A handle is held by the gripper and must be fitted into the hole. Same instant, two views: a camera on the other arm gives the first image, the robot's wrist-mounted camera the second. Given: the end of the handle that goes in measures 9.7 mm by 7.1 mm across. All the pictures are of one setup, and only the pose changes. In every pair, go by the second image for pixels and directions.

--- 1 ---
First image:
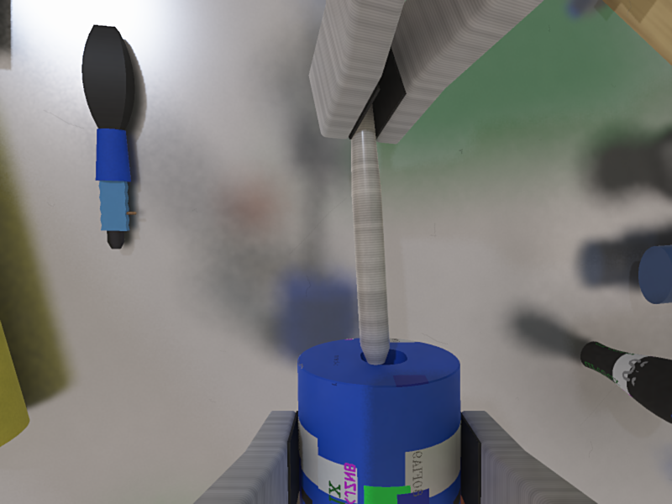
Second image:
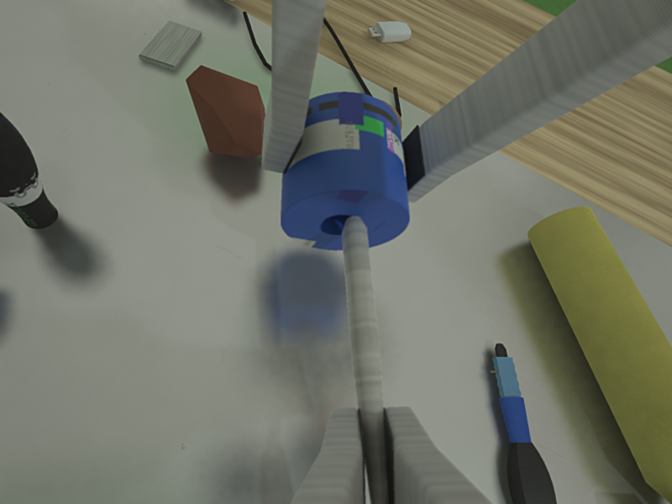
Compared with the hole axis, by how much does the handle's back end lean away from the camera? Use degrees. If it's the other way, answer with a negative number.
1

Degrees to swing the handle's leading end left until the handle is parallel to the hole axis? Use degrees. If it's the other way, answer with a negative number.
-3

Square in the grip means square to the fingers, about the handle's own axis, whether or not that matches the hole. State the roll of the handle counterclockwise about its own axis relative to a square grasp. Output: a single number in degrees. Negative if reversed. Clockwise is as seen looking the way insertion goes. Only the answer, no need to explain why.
-18

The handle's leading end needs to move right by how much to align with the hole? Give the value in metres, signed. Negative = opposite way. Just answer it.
-0.004

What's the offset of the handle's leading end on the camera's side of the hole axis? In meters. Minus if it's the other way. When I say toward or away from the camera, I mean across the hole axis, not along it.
0.004
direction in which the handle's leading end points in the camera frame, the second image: [-0.07, -0.92, 0.38]

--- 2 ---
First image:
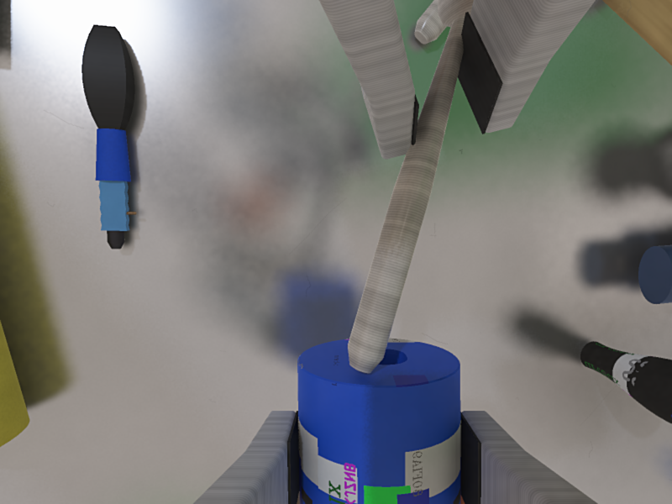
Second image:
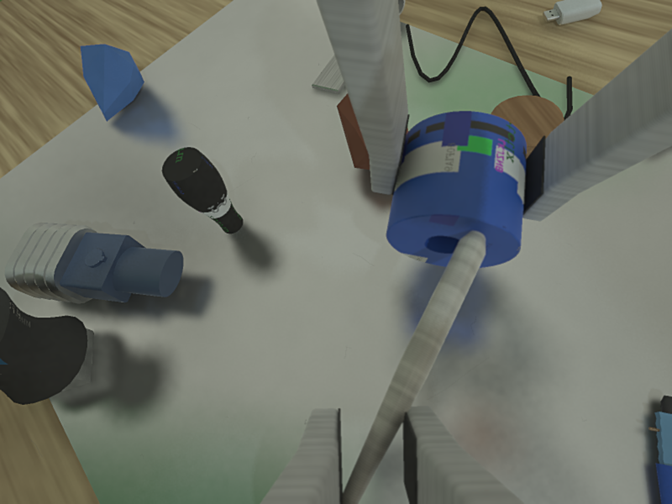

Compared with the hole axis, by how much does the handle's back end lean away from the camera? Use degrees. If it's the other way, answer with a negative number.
0

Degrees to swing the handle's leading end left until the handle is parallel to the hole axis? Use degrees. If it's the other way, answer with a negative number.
18

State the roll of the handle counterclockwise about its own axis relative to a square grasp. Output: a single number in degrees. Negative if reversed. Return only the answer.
33

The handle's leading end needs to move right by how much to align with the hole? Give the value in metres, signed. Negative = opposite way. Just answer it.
-0.010

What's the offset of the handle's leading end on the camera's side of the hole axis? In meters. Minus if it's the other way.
0.013
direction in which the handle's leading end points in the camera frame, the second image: [0.49, -0.85, 0.22]
